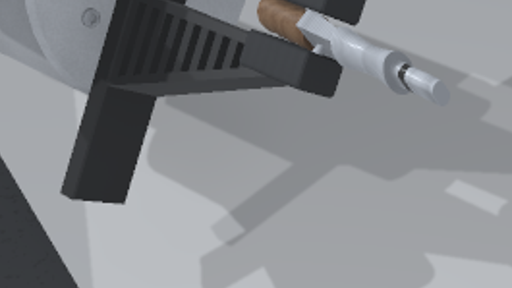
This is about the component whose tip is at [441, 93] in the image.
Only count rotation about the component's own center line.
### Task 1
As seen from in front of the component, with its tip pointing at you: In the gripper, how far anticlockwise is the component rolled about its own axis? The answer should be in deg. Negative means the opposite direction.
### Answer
-22.4
